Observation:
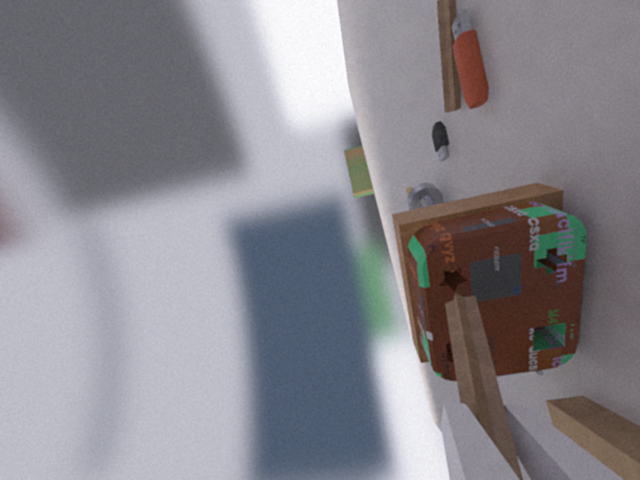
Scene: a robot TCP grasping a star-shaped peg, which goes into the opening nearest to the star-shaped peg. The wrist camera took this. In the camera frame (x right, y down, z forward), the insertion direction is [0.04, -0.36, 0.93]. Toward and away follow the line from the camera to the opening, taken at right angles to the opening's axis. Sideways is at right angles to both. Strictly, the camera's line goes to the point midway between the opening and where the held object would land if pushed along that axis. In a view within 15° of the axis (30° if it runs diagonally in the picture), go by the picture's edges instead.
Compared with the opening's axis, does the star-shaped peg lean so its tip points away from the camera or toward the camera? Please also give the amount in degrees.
7° toward
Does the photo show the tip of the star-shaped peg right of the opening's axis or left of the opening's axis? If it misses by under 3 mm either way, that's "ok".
ok
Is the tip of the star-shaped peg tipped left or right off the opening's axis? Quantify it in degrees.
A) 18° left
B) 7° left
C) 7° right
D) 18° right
D
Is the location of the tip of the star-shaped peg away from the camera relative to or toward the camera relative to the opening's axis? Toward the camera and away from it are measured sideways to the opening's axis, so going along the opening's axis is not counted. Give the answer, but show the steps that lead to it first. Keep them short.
Tip at (461, 301), opening at (453, 279)
Gap along the axis ≈ 9.6 mm
Pushed straight in, it lands at (451, 287)
Its miss has a component of 6.6 px away from the camera
Scale that way ≈ 2.2 px/mm
Offset = 6.6 / 2.2 = 3.0 mm
=> Away
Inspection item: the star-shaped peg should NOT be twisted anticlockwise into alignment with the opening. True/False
False
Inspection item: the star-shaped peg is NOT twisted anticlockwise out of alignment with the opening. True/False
True
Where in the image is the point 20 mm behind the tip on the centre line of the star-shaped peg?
(471, 349)
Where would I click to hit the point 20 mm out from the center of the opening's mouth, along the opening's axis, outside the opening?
(475, 308)
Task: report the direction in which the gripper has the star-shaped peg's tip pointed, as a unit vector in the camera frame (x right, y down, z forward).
[0.21, -0.60, 0.77]
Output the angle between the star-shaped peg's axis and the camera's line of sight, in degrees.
49
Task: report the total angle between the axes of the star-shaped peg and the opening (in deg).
19
